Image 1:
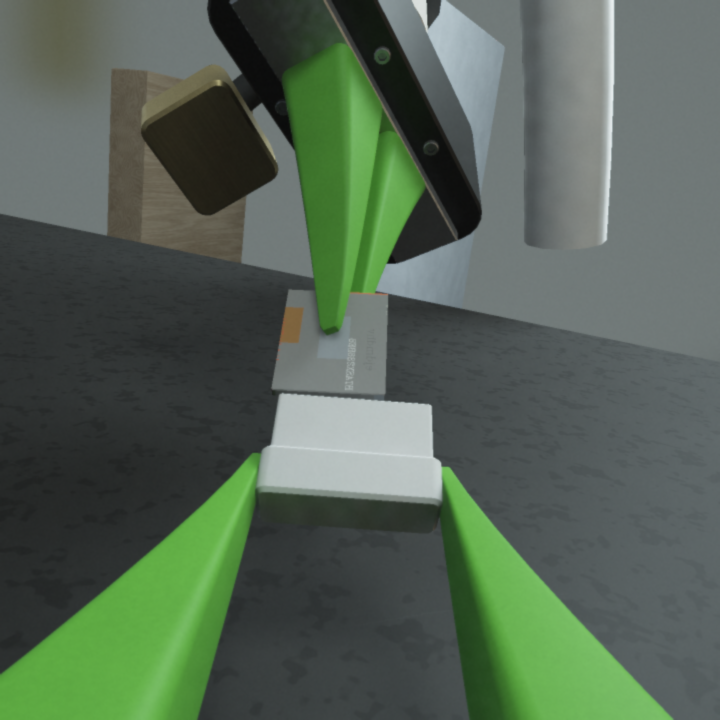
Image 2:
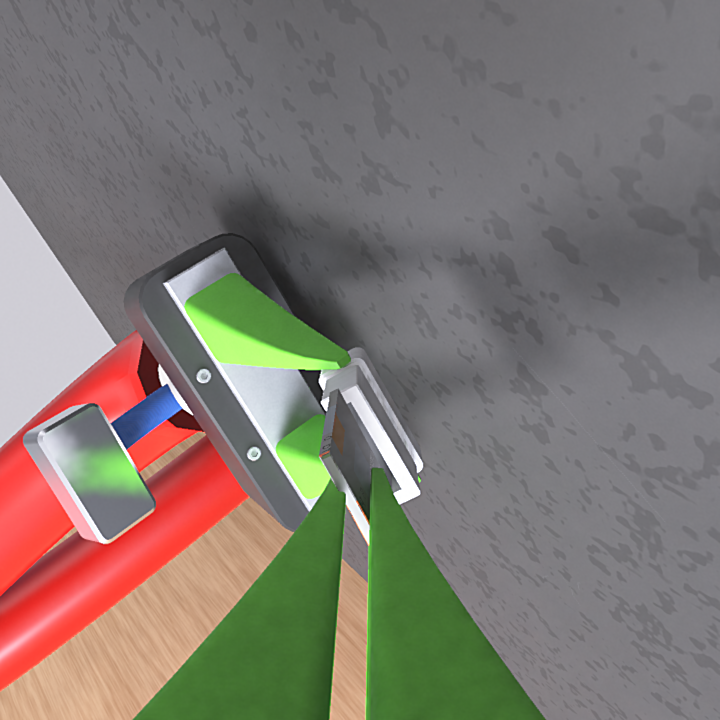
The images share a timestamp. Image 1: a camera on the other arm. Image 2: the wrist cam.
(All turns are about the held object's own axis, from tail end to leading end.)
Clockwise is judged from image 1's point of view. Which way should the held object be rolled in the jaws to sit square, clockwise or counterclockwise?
counterclockwise
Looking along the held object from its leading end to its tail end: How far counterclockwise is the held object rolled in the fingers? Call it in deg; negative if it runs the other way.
-30
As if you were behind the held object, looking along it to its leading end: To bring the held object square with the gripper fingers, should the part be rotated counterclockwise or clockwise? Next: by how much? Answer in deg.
clockwise, 30°
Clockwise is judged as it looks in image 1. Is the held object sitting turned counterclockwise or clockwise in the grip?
clockwise
